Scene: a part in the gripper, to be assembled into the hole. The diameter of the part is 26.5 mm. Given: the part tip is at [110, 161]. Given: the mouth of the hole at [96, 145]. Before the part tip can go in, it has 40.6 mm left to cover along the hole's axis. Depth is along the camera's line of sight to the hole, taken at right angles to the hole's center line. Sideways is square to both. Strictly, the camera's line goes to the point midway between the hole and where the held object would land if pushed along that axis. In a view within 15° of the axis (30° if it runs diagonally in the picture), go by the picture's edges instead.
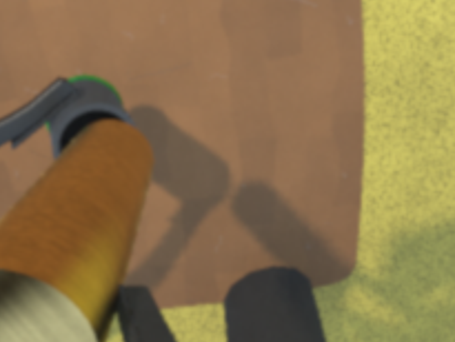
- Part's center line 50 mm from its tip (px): [79, 219]
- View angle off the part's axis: 17.1°
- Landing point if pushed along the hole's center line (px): [95, 125]
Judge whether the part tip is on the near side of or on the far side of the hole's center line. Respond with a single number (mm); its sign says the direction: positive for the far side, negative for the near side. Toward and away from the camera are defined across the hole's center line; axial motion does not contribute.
-7.8
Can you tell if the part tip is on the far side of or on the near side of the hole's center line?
Near side
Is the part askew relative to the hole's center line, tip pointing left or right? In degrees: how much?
Right, 13.2°
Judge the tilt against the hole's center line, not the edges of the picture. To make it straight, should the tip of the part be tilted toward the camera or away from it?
The tip should be tilted 10.1° toward the camera.
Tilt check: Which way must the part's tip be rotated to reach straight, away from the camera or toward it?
The tip must be rotated 10.1° toward the camera.
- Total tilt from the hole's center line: 16.5°
